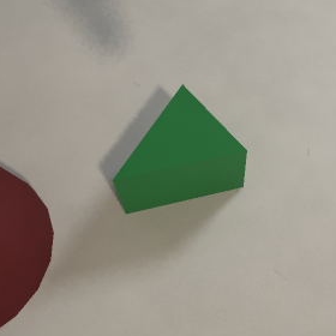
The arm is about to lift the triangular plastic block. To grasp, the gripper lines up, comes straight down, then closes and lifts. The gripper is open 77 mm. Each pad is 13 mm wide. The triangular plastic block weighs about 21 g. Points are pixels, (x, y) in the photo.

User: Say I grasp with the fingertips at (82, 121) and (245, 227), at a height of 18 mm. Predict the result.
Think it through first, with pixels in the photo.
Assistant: Way in: clear.
The fingers overlap it by 9 mm from their tips.
Width at the pads: 20 mm
Once gripped, the pads press on it about 25° from head-on.
Weight: about 21 g
Center of mass: (184, 156), 12 mm horizontally from the middle of where it's gripped
The pads can hold that.
Answer: It's held firmly, and lifts cleanly.
